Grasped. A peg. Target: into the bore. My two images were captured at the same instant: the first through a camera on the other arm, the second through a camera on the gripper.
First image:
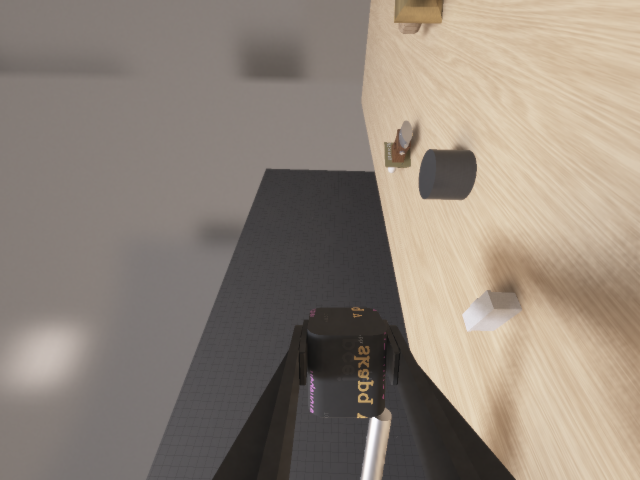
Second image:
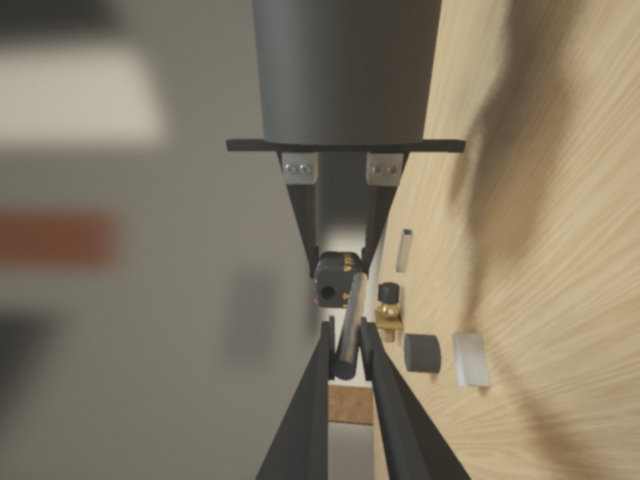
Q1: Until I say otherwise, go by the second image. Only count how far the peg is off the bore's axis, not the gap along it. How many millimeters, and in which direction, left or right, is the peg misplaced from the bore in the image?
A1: 19.0 mm, right
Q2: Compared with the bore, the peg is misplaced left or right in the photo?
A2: Right
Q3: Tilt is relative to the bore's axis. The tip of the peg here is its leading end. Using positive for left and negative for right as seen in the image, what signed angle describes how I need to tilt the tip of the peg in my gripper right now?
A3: 7°
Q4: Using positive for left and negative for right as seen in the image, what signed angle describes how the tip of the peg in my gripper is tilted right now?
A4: -7°
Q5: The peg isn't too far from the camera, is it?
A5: No, it isn't.
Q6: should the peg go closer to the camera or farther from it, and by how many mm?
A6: farther from the camera, 10.8 mm
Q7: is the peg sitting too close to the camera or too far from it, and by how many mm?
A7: too close to the camera, 10.8 mm
